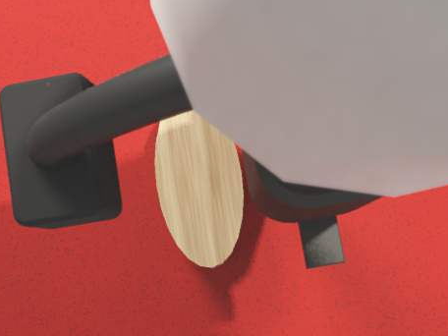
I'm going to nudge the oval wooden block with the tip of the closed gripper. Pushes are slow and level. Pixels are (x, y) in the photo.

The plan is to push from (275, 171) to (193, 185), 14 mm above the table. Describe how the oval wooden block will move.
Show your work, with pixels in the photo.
In the photo, it goes mostly left.
The center of mass is at (200, 183).
The push's line passes through the center of mass.
Pushing left, through the center of mass, slides it with almost no turn.
Answer: It slides along with almost no turn.
